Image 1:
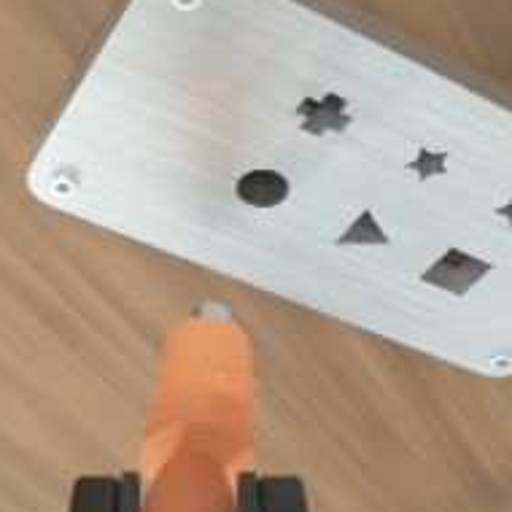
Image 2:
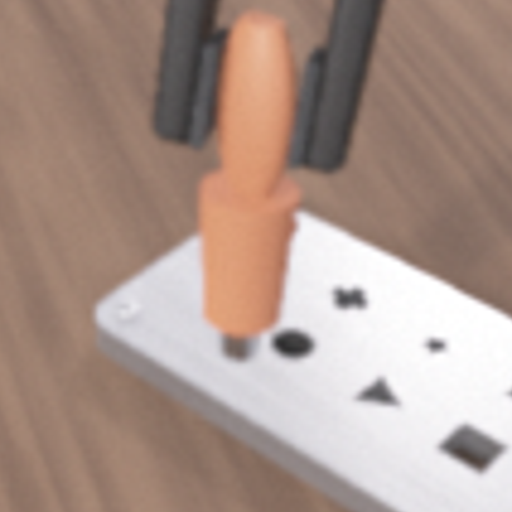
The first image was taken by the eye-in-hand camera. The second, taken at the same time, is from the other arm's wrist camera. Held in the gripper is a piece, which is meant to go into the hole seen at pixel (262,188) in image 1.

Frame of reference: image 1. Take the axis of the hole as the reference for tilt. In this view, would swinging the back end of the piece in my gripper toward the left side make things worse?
Yes
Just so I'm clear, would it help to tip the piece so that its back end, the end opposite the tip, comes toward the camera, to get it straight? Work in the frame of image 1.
No
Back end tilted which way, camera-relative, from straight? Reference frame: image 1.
Toward the camera.
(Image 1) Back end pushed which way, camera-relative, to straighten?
Away from the camera.
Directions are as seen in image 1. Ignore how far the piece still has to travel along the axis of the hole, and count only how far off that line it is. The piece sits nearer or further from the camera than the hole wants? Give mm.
Further, 16.4 mm.
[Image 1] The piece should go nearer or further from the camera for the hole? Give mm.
Nearer, 16.4 mm.
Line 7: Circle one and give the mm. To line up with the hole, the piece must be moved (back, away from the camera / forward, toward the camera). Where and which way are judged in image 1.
Forward, toward the camera, 16.4 mm
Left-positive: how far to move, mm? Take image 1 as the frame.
-7.0 mm
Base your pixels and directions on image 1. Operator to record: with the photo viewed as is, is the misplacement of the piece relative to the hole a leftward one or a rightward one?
Leftward
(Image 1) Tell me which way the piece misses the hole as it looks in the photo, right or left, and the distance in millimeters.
Left, 7.0 millimeters
